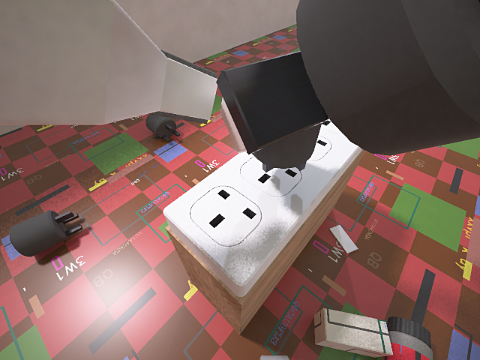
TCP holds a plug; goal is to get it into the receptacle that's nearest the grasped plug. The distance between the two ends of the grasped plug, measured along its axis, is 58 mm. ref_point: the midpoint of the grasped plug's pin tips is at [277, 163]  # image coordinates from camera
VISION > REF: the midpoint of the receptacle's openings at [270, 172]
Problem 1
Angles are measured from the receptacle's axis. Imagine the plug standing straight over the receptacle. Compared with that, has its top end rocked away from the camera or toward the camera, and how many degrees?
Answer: Toward the camera, 6.3 degrees.
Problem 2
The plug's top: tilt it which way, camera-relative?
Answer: Away from the camera.
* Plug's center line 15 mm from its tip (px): [279, 148]
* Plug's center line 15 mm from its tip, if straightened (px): [280, 146]
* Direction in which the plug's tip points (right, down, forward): [0.07, 0.59, 0.80]
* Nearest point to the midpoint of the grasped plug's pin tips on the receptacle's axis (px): [272, 163]
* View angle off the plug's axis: 40.6°
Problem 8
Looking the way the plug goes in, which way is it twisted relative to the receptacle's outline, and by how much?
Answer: Clockwise, 15.4°
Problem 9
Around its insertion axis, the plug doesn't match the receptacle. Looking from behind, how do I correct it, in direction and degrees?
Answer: Counter-clockwise by 15.4°
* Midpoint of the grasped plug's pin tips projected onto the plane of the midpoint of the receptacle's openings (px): [275, 172]
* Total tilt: 7.0°
